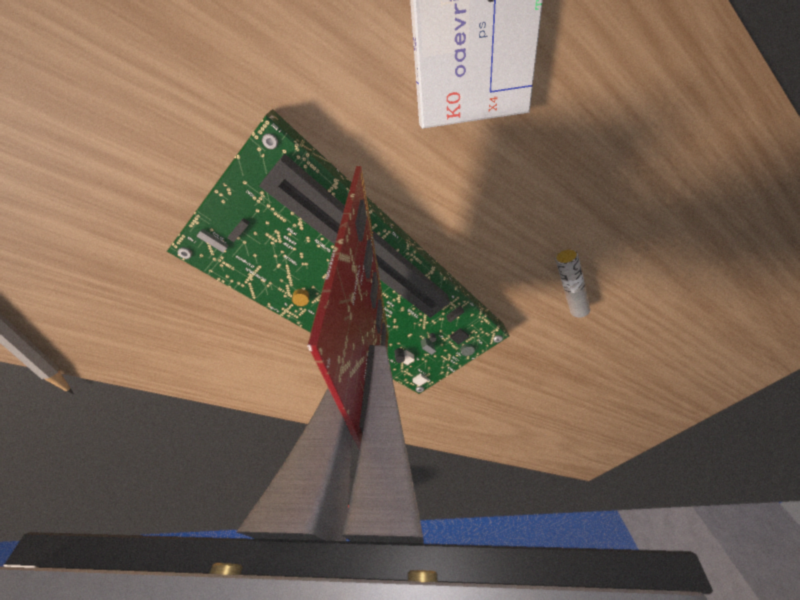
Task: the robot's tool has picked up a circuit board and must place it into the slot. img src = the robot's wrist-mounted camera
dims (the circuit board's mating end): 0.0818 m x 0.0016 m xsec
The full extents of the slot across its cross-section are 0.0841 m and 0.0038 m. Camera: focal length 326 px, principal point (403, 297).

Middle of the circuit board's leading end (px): (376, 269)
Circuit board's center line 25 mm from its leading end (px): (370, 320)
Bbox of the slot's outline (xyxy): [277, 178, 437, 308]
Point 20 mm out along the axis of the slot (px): (372, 283)
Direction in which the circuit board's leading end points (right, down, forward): [0.03, -0.74, 0.67]
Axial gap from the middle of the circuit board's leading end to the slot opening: 11.5 mm
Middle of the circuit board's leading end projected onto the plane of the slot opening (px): (375, 253)
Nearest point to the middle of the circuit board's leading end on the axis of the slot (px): (371, 270)

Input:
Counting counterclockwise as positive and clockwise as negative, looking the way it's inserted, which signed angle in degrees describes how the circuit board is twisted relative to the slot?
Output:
-39°

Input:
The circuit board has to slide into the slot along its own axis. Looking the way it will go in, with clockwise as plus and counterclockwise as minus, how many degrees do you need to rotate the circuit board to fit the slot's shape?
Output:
-39°

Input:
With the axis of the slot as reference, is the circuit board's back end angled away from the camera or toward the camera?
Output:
Away

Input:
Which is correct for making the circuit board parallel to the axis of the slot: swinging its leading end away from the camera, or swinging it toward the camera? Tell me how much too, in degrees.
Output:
9° away

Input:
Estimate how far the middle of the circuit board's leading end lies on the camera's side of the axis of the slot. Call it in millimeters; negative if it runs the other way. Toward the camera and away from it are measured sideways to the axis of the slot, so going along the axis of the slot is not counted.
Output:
0.3

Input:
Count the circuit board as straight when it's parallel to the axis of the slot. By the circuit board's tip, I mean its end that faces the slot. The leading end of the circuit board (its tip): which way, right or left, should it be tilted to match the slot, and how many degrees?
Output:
Left, 8°

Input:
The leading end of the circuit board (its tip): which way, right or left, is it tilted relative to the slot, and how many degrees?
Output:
Right, 8°
